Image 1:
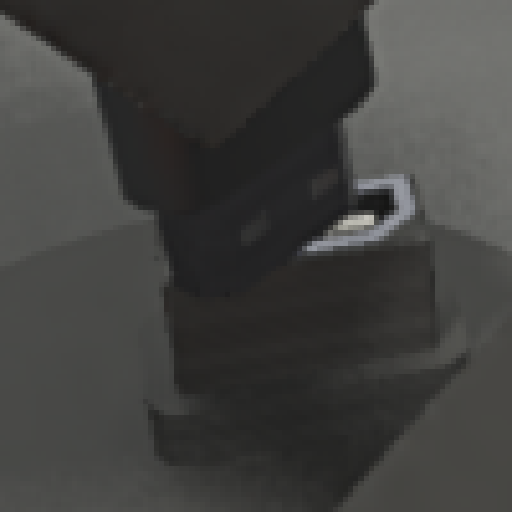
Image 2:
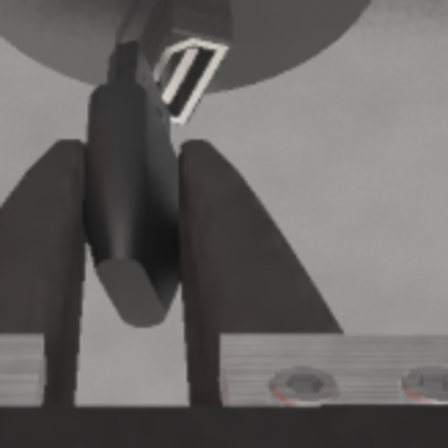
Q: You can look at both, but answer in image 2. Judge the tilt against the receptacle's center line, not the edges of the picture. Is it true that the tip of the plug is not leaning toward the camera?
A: Yes
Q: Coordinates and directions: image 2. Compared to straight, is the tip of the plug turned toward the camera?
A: No
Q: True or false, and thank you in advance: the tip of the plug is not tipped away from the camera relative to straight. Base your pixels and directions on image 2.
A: False
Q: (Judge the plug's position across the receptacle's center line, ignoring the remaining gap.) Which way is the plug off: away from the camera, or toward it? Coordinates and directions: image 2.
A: toward
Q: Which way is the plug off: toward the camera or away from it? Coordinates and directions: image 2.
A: Toward the camera, 3.3 mm.
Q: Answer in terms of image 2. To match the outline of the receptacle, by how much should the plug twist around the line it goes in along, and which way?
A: Clockwise, 36°.
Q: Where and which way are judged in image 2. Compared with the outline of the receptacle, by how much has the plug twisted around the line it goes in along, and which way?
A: Anticlockwise, 36°.
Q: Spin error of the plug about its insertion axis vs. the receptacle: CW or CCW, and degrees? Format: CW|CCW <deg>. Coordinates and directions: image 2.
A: CCW 36
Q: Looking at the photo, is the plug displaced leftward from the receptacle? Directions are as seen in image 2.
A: Yes
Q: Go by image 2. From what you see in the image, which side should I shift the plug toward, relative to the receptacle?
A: The right
